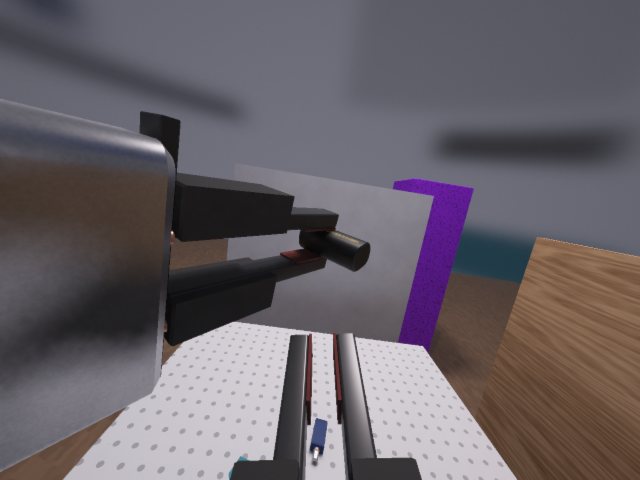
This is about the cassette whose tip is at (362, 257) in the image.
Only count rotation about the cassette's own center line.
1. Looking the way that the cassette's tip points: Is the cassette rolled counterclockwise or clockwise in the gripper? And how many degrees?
15° clockwise

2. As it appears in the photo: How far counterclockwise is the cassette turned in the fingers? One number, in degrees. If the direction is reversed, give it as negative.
15
